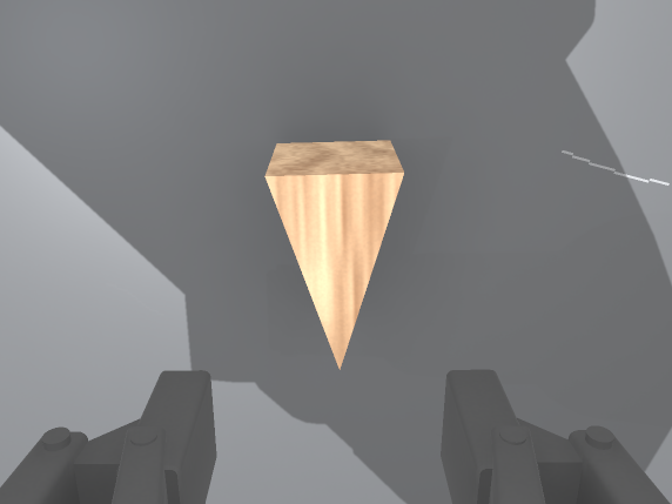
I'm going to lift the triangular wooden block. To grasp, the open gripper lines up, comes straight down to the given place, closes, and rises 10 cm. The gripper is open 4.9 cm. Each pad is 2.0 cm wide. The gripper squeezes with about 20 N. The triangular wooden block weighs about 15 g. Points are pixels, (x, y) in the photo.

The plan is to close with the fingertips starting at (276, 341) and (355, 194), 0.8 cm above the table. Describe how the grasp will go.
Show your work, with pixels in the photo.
Way in: a finger hits the triangular wooden block at (318, 201).
Answer: A finger hits the triangular wooden block on the way in.
